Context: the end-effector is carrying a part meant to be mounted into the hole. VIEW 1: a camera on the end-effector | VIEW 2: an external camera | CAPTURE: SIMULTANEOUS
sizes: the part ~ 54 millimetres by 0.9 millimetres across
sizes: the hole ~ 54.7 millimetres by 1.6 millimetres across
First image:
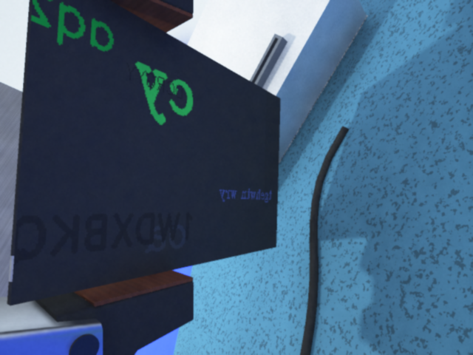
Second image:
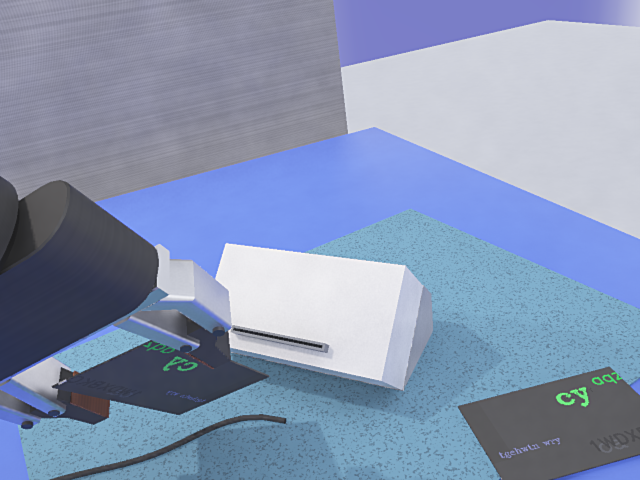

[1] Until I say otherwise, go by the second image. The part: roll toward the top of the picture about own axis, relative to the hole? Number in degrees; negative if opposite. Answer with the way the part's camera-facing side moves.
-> 33
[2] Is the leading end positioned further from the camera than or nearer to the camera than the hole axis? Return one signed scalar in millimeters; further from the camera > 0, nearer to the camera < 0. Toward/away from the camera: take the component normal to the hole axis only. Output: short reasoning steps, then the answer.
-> The second image: leading end at (223, 395), hole at (276, 337)
The first image: leading end at (277, 171), hole at (244, 98)
Let g be the gap along the axis, d the offset away from the second image's camera, and s the offset downward in the second image
s ≈ 35.9 mm
In the second image it looks 12.7 mm out along the axis: 0.5 g + 0.86 d - 0.1 s = 12.7
In the first image it looks 18.4 mm across the axis (down is positive): 0.99 d + 0.15 s = 18.4
Solving: g = 10.0 mm, d = 13.1 mm
=> 13.1
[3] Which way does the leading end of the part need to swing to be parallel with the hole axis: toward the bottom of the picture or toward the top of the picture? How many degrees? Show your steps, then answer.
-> Leading end at (223, 395)
50 mm back along its center line: (163, 378)
If it were straight, that would be at (162, 382)
The difference has a component of 4.9 px toward the top of the picture
At about 2.4 px/mm, that's 4.9 / 2.4 = 2.0 mm
Its back end leans asin(2.0 / 50) = 2° that way, so its leading end points toward the bottom of the picture
=> Up, 2°
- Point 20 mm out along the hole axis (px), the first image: (216, 86)
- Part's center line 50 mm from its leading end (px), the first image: (182, 155)
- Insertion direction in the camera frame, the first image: [0.53, 0.05, 0.85]
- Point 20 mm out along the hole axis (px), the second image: (257, 329)
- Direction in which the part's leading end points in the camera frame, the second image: [0.38, 0.38, 0.84]
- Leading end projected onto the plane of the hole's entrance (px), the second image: (233, 397)
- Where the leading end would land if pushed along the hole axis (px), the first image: (288, 173)
